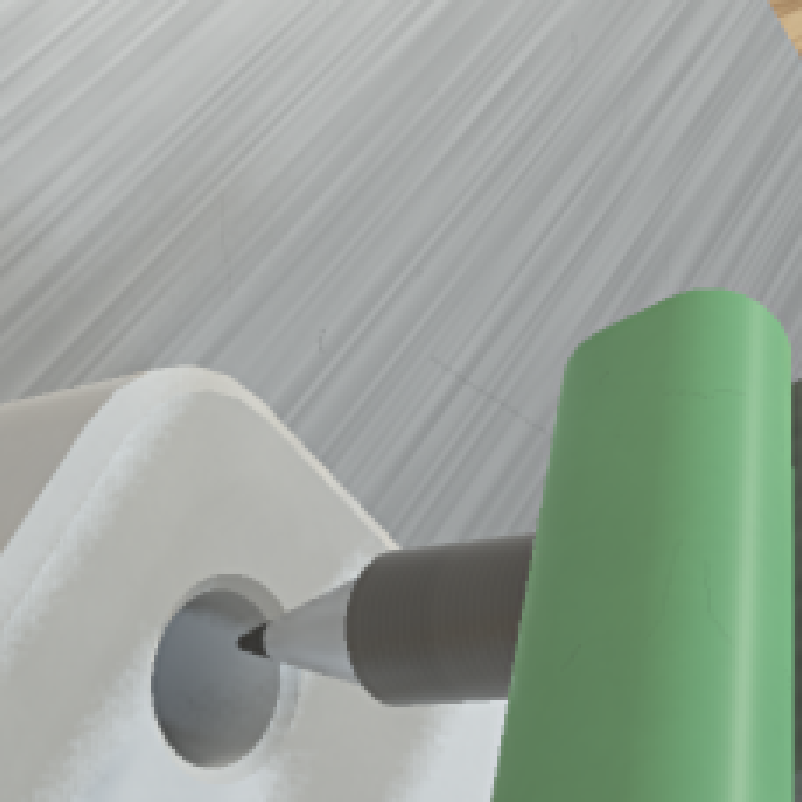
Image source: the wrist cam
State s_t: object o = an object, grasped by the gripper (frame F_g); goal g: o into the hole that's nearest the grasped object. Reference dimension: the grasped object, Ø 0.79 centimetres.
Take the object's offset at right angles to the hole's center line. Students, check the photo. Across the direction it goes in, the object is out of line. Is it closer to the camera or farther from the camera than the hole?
Closer
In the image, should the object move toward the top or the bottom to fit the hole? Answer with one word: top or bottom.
bottom
